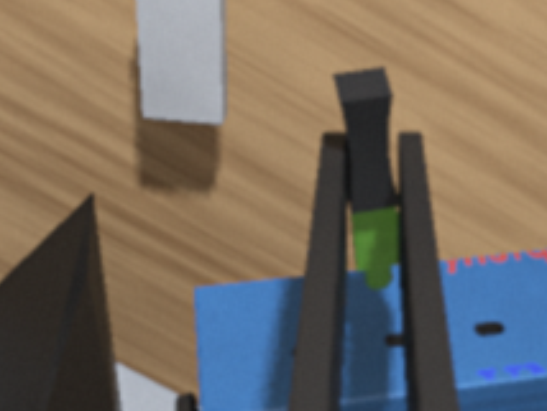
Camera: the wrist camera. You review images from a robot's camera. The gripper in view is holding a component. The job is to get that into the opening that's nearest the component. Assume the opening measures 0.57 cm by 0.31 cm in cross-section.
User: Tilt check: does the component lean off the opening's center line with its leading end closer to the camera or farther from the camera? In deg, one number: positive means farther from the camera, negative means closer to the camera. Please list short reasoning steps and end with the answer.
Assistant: If it were straight, the component would be seen about 45° from end-on
It's seen about 44° from end-on
Its rear end leans 45 - 44 = 1° closer to the camera, so its leading end points farther from the camera
=> 1
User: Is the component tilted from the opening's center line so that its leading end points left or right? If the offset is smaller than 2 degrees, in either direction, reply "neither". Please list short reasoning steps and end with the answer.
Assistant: Leading end at (379, 285)
30 mm back along its center line: (367, 150)
If it were straight, that would be at (388, 148)
The difference has a component of 20.1 px left
At about 6.37 px/mm, that's 20.1 / 6.37 = 3.2 mm
Its rear end leans asin(3.2 / 30) = 6° that way, so its leading end points right
=> Right
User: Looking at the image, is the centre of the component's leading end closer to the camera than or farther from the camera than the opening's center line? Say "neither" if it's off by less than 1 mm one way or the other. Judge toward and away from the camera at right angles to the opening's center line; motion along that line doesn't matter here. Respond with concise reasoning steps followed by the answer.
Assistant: Leading end at (379, 285), opening at (400, 339)
Gap along the axis ≈ 14.8 mm
Pushed straight in, it lands at (375, 344)
Its miss has a component of 6.5 px closer to the camera
Scale that way ≈ 4.26 px/mm
Offset = 6.5 / 4.26 = 1.5 mm
=> Closer
